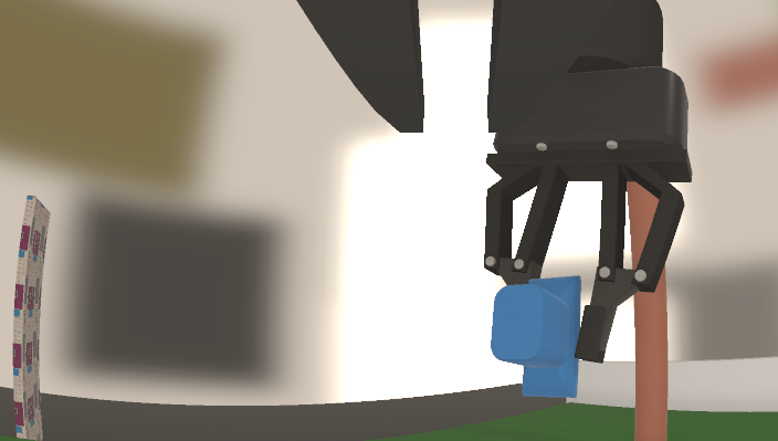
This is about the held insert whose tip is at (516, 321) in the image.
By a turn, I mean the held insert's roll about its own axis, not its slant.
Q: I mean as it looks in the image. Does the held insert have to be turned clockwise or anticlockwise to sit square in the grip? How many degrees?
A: Clockwise, 10.3°
